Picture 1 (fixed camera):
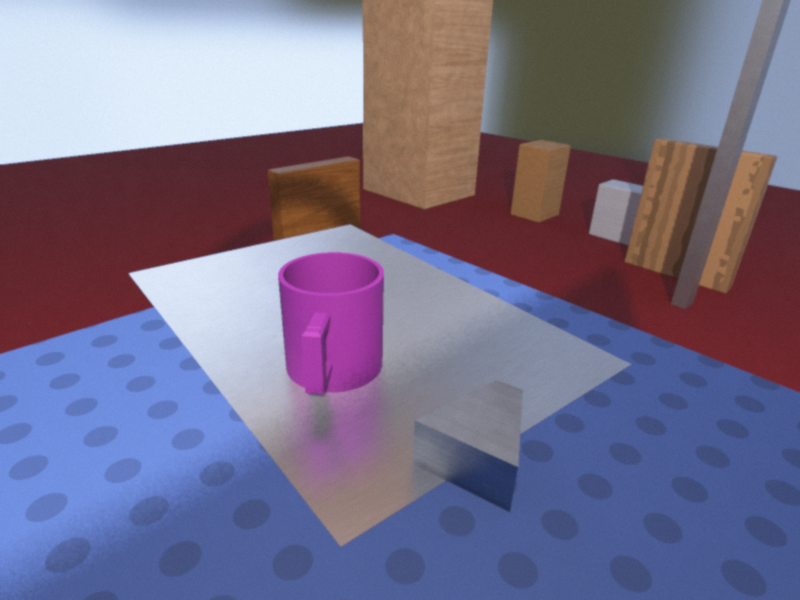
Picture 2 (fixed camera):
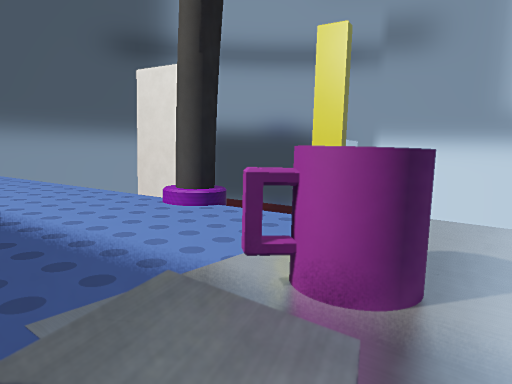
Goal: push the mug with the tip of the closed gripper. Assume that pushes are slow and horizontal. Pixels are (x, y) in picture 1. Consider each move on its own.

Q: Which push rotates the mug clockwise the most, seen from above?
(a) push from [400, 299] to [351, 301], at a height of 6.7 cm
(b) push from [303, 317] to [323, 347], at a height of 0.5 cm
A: (a)

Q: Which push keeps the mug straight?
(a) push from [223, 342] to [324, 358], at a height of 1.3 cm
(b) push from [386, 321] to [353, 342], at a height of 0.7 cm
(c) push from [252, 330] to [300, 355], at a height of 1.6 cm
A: (b)
